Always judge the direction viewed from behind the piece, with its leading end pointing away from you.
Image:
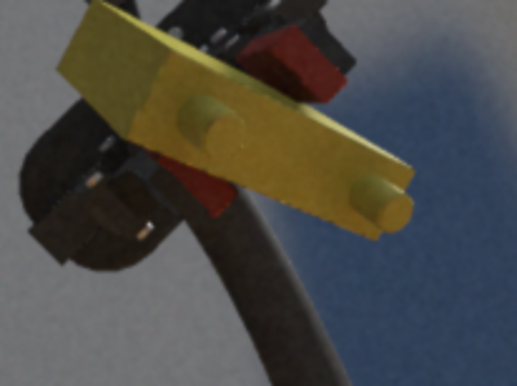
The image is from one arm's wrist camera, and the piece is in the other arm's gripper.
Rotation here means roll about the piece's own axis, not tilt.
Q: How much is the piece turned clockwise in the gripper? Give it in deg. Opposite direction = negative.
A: 20

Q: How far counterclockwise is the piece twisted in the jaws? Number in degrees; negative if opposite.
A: -20
